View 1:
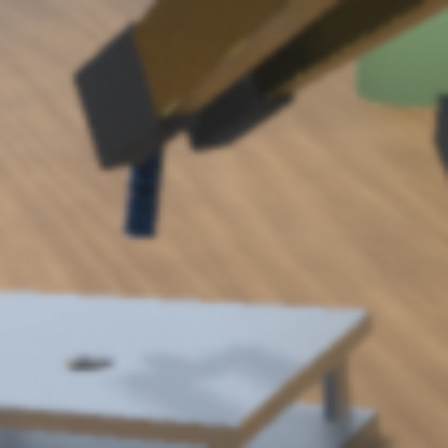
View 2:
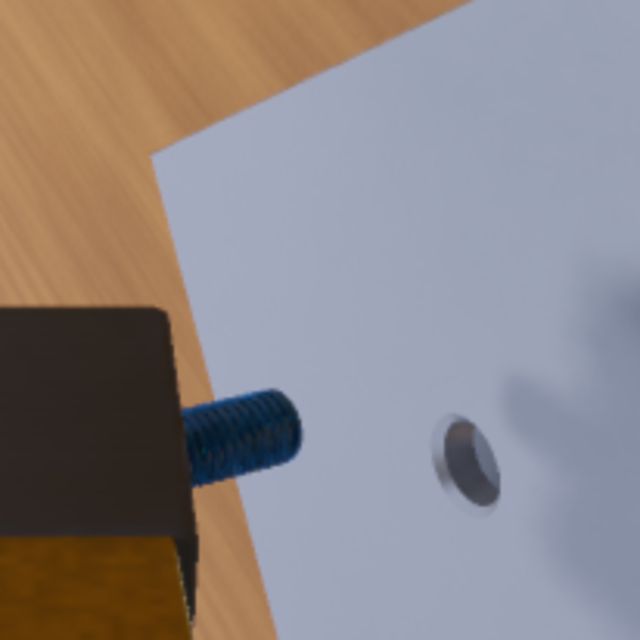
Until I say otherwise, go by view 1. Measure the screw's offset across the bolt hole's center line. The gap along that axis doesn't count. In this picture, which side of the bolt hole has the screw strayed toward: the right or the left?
It has strayed toward the right.
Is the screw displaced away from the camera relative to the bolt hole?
Yes
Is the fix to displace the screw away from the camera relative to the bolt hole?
No
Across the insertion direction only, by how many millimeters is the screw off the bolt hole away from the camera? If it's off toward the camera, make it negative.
+4 mm
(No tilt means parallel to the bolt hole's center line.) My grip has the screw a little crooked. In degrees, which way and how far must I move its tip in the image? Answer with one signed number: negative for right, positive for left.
-10°
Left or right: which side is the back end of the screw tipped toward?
Right
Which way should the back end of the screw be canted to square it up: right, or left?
It should be canted left.
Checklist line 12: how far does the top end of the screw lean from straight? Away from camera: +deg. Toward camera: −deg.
-2°
